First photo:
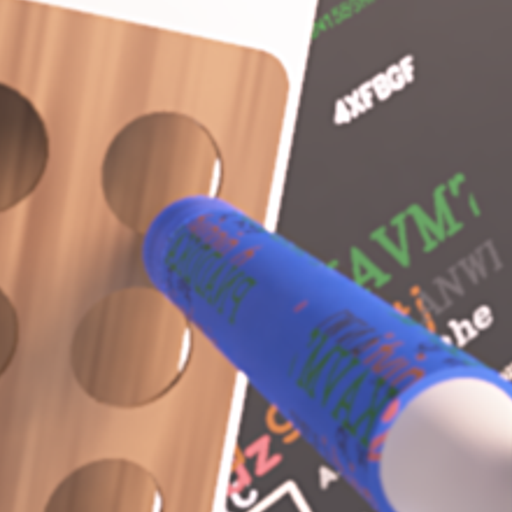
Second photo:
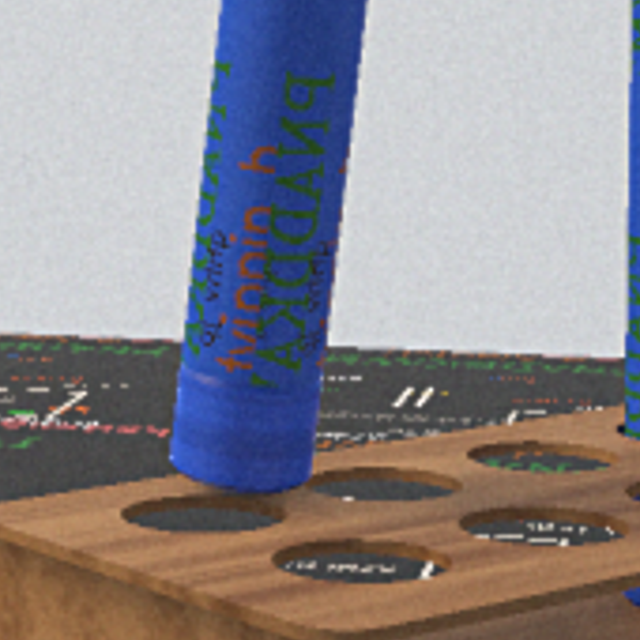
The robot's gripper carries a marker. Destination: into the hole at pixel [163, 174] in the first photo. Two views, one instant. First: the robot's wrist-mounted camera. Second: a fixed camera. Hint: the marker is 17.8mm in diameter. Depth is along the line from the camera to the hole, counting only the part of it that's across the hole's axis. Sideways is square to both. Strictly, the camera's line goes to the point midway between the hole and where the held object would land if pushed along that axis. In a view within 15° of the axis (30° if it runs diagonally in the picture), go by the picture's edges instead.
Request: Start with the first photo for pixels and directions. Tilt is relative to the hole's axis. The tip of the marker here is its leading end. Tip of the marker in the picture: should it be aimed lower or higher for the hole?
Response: lower

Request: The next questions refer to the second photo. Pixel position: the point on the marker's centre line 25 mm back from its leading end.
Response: [262, 279]

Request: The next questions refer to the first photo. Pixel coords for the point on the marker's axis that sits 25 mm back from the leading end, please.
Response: [239, 283]

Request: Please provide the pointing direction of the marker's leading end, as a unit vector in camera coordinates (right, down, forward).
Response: [-0.43, -0.21, 0.88]

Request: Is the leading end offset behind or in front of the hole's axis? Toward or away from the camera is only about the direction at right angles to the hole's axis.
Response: Behind

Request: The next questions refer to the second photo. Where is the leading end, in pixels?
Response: [239, 473]

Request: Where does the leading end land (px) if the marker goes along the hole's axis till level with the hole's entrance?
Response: [239, 492]

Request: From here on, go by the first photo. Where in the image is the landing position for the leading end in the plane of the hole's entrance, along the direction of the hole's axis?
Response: [190, 245]

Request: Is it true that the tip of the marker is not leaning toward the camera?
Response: Yes

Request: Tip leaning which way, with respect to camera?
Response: Away from the camera.

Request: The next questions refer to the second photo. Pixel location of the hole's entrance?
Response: [203, 513]

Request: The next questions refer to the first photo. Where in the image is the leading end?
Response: [196, 248]

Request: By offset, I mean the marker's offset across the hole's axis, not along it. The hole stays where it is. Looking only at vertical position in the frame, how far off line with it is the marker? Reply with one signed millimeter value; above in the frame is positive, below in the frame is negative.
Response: -8.6 mm

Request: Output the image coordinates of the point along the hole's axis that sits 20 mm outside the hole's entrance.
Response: [213, 194]

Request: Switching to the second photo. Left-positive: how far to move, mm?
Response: 4.4 mm

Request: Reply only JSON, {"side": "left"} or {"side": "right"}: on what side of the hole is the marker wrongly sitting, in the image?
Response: {"side": "right"}

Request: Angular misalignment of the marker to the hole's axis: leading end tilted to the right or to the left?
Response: Left

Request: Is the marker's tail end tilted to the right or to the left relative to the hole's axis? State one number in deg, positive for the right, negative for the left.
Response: 6
